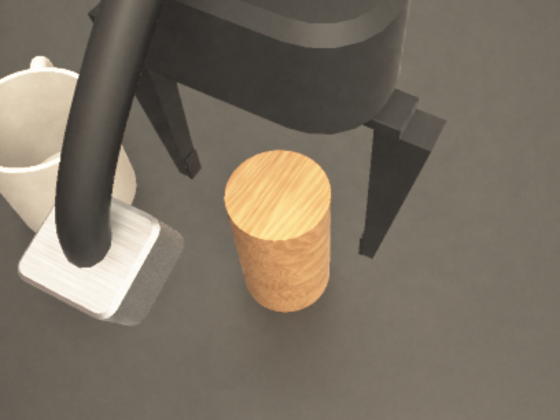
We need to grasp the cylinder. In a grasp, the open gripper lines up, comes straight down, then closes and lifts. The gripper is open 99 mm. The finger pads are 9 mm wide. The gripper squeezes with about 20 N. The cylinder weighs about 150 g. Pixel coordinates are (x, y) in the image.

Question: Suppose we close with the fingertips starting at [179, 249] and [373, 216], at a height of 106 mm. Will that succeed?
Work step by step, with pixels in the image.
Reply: Way in: clear.
Between the pads: nothing. They close 5 mm short of it.
Answer: No.
